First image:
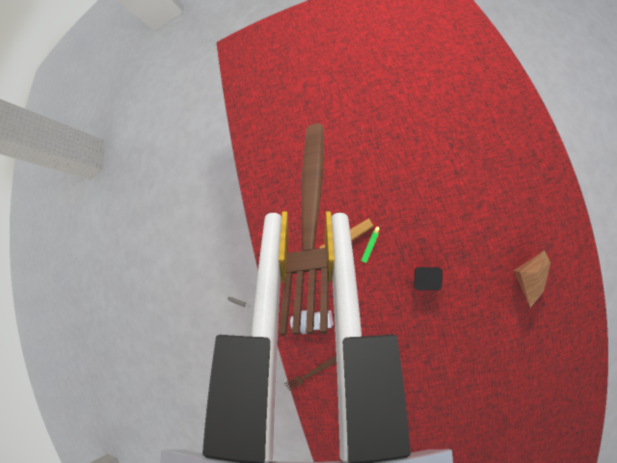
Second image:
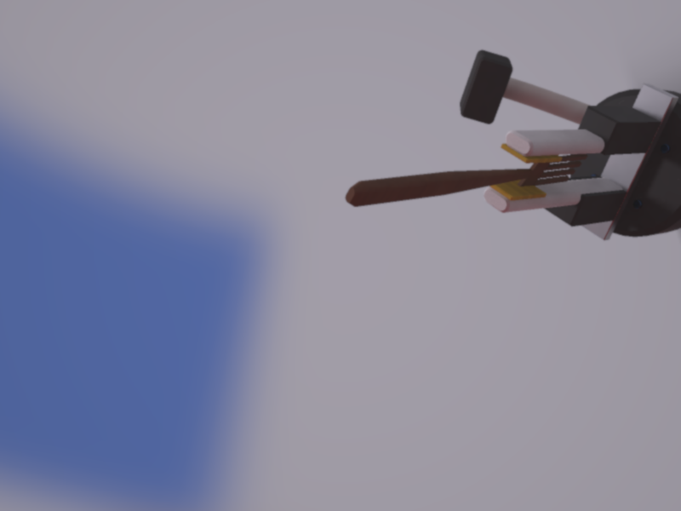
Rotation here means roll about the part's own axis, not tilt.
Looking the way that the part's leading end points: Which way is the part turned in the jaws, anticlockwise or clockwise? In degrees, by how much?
18 degrees anticlockwise
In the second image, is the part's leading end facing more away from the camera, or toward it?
Toward
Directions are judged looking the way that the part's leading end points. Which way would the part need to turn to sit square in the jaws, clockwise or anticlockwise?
Clockwise
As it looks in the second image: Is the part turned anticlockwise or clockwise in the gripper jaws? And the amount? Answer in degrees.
18 degrees clockwise
